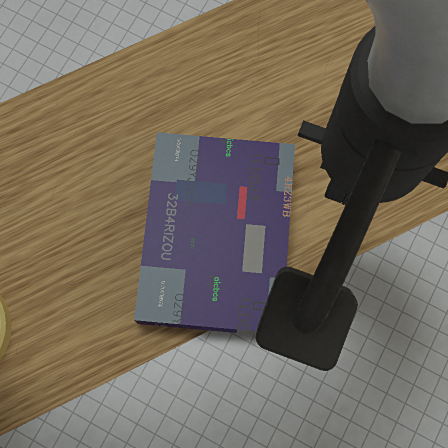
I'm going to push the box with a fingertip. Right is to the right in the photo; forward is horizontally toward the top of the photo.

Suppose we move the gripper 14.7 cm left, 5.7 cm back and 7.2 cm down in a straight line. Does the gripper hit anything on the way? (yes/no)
no
